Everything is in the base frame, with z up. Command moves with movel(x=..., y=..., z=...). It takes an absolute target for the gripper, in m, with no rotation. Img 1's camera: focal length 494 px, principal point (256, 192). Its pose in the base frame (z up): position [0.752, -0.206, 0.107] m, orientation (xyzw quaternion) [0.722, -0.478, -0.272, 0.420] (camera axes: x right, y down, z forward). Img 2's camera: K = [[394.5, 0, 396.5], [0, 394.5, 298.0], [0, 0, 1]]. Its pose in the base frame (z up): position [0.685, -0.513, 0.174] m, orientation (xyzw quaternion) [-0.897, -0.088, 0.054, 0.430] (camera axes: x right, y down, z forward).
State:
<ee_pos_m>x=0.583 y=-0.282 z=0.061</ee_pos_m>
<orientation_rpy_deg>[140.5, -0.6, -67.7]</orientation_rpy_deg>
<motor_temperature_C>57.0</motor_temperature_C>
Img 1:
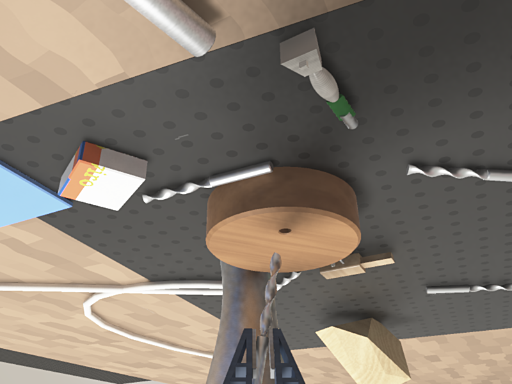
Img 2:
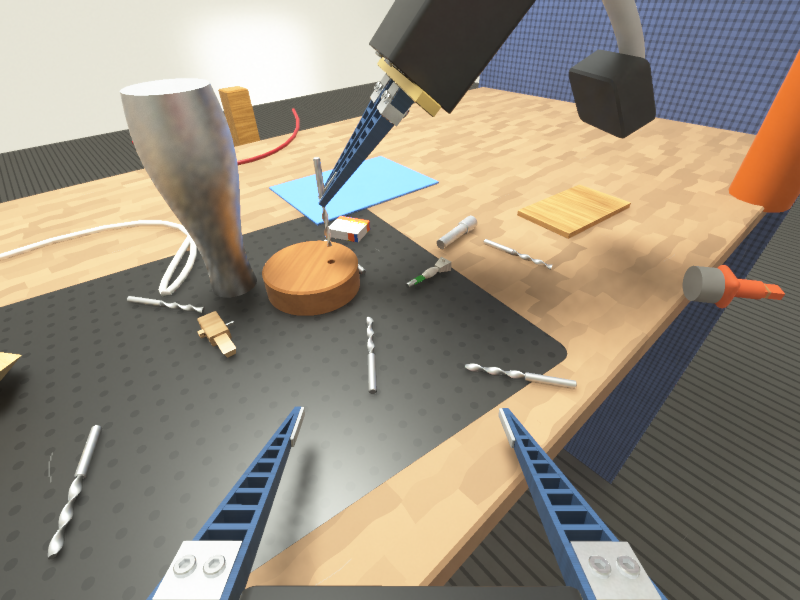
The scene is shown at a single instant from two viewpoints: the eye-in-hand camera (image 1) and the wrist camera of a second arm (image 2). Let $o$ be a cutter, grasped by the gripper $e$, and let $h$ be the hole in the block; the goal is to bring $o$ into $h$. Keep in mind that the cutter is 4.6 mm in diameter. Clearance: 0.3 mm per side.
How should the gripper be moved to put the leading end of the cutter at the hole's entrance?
movel(x=0.584, y=-0.286, z=0.051)
